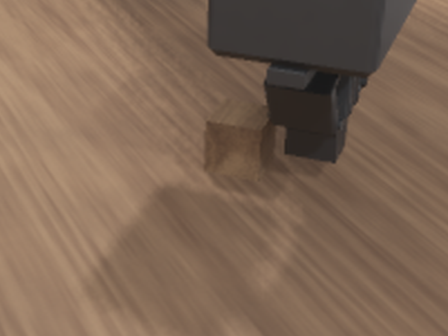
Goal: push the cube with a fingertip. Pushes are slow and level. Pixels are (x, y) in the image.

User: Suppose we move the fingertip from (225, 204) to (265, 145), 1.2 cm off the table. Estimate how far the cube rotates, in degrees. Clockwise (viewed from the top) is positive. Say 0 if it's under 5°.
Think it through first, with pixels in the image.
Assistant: In the image, it goes mostly up.
The center of mass is at (240, 139).
The push's line passes right of the center of mass.
Pushing up, right of the center of mass, turns it counterclockwise.
Answer: -26
